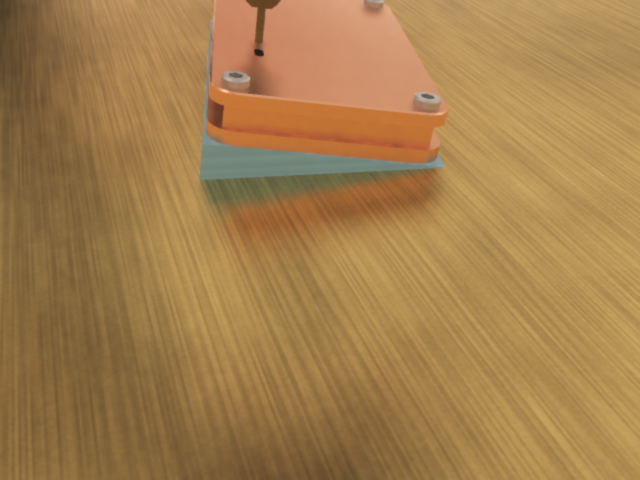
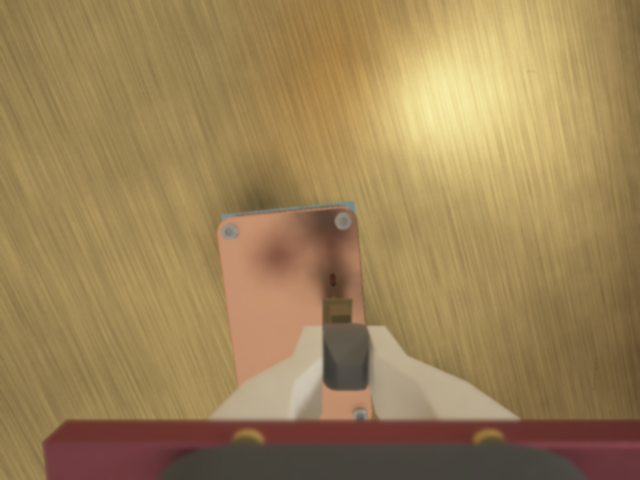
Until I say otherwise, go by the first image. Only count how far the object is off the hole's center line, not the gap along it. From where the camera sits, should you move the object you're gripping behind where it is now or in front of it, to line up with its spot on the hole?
In front
